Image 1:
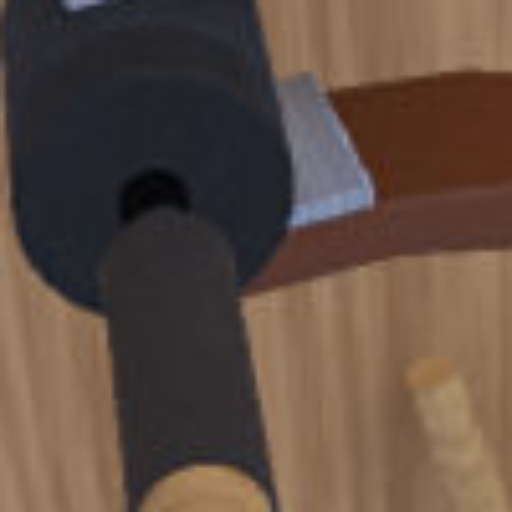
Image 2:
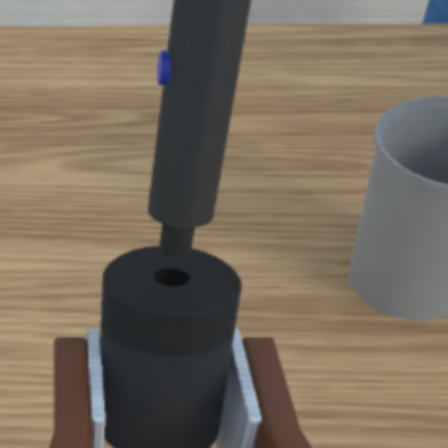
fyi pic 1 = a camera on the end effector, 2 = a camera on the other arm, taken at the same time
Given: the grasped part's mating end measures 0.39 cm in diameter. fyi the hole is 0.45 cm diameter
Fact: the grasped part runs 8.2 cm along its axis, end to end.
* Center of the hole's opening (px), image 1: x=153, y=202
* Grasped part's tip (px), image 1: x=162, y=234
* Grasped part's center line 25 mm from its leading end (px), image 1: x=194, y=457
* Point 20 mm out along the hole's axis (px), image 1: x=179, y=383
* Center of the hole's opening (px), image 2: x=171, y=277
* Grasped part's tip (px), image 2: x=175, y=249
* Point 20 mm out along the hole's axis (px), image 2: x=187, y=118
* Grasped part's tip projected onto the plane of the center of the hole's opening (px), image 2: x=172, y=278
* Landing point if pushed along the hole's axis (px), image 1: x=157, y=201
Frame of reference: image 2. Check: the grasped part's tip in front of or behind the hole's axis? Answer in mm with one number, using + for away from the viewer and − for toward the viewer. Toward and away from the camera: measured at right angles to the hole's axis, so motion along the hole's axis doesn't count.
-0.2
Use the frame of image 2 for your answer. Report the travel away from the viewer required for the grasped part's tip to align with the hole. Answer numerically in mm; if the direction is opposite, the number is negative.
+0.2
